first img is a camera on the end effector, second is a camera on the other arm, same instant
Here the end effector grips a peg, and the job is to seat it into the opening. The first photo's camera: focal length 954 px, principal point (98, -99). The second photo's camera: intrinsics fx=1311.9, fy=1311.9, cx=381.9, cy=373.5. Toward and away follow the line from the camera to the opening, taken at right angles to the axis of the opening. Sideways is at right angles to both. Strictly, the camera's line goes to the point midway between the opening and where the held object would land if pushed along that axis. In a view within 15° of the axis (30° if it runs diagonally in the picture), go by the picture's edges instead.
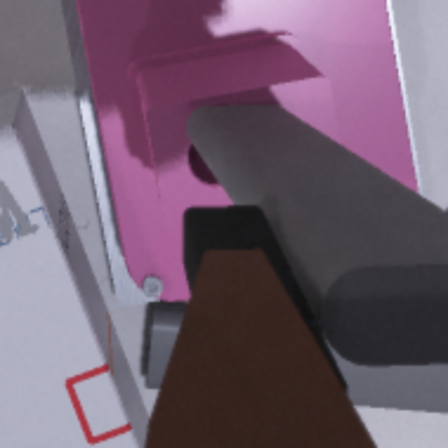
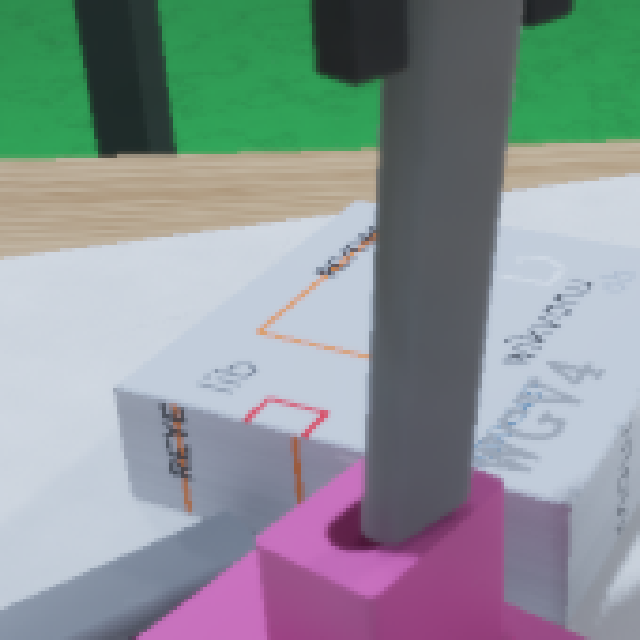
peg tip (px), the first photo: (239, 126)
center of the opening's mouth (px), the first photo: (247, 152)
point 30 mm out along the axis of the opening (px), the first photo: (278, 210)
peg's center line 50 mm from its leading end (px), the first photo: (300, 182)
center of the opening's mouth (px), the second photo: (383, 510)
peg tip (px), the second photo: (416, 508)
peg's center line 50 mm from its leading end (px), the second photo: (438, 229)
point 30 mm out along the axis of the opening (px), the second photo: (375, 345)
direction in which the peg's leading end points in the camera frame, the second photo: [-0.04, 0.80, 0.59]
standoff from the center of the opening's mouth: 2.3 mm
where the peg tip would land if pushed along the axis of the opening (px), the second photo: (416, 520)
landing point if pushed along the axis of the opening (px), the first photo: (237, 123)
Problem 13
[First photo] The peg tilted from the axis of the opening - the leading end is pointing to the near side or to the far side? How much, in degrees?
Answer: far side, 6.5°
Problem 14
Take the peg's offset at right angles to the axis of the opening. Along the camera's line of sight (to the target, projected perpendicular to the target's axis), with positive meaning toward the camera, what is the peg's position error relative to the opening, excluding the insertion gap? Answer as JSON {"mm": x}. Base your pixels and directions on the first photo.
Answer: {"mm": 5.9}
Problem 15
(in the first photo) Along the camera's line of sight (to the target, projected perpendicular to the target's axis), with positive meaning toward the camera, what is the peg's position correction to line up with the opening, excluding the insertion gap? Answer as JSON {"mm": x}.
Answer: {"mm": -5.9}
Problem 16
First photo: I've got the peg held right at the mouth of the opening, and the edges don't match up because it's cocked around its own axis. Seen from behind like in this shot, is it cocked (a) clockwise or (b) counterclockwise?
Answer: a
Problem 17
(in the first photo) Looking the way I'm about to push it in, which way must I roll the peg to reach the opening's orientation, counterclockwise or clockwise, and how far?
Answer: Counterclockwise, 9.3°.
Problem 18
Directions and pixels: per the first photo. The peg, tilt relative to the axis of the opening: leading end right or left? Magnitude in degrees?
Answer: left, 3.9°
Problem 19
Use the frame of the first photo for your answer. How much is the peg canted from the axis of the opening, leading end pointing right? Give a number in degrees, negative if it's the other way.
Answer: -3.9
